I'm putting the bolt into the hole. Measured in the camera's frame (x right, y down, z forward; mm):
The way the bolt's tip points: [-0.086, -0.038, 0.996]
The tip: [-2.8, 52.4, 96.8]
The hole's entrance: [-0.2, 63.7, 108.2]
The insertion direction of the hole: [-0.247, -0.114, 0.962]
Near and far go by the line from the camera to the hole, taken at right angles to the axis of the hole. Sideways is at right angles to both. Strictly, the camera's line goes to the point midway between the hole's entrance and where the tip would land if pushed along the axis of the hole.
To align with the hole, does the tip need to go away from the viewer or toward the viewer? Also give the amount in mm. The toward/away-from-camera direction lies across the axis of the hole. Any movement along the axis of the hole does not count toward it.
away, 13.5 mm
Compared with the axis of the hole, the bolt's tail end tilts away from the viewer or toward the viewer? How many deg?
toward, 7°
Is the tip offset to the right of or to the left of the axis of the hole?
left
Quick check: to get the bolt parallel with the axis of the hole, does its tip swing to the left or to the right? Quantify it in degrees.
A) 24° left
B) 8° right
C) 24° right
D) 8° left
D
